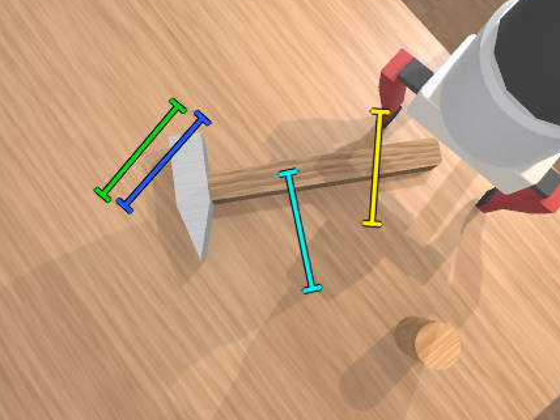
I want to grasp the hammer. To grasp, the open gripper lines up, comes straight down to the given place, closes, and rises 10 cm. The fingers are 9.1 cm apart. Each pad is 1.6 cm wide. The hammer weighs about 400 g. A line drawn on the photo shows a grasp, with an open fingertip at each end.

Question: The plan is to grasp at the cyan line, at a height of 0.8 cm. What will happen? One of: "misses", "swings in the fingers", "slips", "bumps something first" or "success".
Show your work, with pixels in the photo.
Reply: Open fingertips: (287, 172) and (312, 289)
Way in: a finger hits the hammer at (297, 165).
Answer: bumps something first
